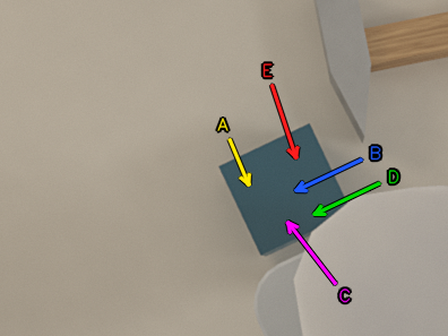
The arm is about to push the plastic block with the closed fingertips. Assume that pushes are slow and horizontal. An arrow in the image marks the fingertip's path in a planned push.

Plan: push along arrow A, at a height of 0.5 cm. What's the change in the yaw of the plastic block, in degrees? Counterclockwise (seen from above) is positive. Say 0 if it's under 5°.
14
